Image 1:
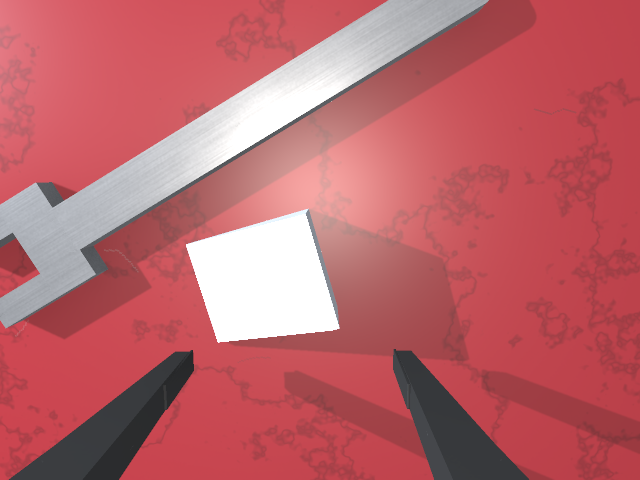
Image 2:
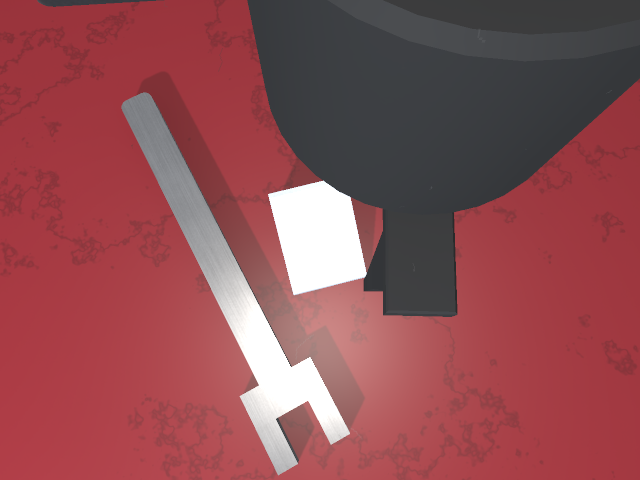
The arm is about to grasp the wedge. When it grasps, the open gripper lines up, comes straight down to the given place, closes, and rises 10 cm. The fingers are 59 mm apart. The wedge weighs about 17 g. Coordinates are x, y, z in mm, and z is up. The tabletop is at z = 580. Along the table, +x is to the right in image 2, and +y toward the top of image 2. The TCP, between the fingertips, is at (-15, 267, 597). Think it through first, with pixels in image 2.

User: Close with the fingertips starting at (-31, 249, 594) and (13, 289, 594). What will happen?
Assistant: Open fingertips: (334, 252) and (433, 164)
Their height above the table: 14 mm
Way in: clear.
The fingers overlap it by 1 mm from their tips.
They only catch its edge, so the first finger pushes it aside.
Answer: A finger catches its edge, and pushes it aside.
